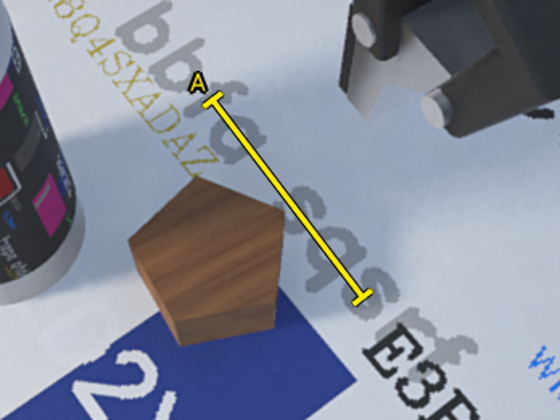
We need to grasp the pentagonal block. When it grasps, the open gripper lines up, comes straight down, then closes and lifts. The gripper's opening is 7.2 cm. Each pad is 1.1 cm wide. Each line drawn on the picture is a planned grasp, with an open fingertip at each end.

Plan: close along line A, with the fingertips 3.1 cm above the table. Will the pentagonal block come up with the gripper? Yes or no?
No
